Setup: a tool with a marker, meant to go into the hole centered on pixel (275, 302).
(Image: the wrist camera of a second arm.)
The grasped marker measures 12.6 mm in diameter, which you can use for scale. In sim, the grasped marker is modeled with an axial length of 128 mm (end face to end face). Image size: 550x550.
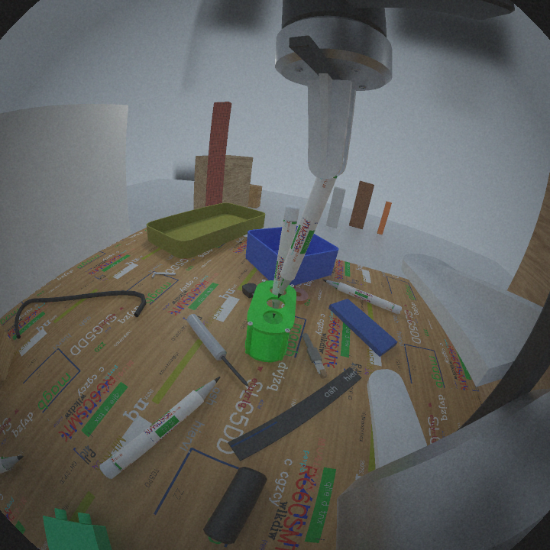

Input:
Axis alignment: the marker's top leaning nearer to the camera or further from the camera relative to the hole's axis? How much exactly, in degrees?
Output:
7° nearer
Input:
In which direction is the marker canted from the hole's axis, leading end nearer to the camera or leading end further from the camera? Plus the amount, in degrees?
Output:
7° further
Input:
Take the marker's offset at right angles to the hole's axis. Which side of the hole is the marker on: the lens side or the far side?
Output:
the lens side
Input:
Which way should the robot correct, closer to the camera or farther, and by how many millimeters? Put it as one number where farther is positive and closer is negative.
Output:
+11 mm
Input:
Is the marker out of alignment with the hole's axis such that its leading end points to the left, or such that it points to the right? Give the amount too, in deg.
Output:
9° left
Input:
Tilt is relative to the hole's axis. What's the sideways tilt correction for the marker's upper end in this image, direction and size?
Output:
Left, 9°
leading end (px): [278, 297]
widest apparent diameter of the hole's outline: 19 px
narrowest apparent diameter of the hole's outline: 12 px
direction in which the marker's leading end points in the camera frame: [-0.27, 0.75, 0.61]
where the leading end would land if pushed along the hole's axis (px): [276, 309]
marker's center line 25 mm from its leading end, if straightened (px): [282, 273]
